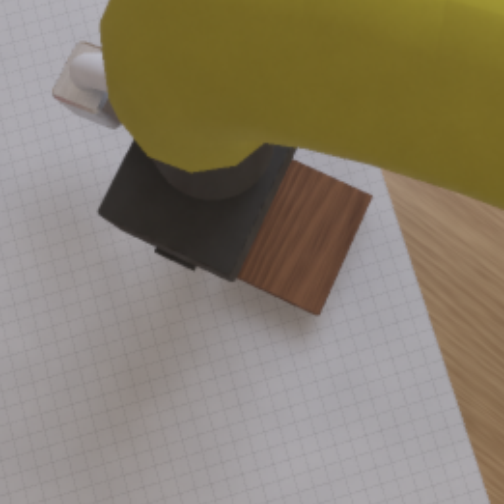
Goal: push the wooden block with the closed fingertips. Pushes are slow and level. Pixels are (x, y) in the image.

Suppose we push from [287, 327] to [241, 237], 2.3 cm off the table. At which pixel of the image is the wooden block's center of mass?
[300, 237]

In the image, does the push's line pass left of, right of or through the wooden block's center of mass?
Left of it

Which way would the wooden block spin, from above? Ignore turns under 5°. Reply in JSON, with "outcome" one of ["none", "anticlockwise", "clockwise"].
{"outcome": "clockwise"}
